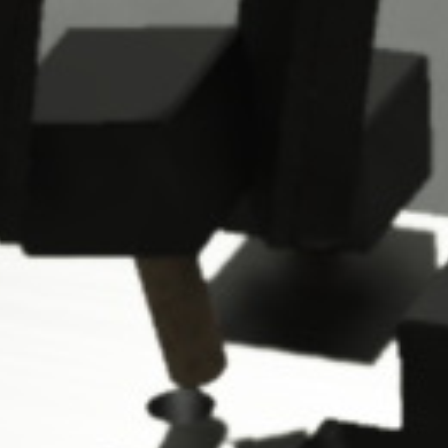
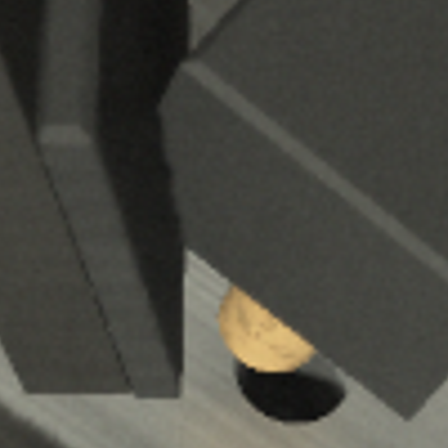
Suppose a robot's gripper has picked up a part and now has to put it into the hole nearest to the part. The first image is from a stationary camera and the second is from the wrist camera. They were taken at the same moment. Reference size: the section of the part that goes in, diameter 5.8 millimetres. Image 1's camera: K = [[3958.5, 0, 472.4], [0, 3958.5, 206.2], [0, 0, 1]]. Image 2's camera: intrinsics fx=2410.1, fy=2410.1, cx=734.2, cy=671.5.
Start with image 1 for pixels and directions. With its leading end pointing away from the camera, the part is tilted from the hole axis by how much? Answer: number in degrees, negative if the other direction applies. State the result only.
+1
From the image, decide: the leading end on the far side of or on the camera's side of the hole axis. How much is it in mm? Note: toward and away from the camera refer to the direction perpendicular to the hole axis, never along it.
0.7 mm to the camera's side
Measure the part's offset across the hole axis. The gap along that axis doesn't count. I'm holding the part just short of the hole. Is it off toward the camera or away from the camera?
It's off toward the camera.
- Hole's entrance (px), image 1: (180,405)
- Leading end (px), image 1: (200,375)
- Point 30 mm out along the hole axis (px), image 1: (160,113)
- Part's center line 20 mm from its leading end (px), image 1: (145,189)
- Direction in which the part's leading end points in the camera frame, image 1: [0.21, 0.85, 0.49]
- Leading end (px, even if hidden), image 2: (266,328)
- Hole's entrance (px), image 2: (293,370)
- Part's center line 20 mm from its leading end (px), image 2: (371,177)
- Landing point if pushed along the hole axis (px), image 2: (262,352)
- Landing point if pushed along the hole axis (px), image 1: (202,408)
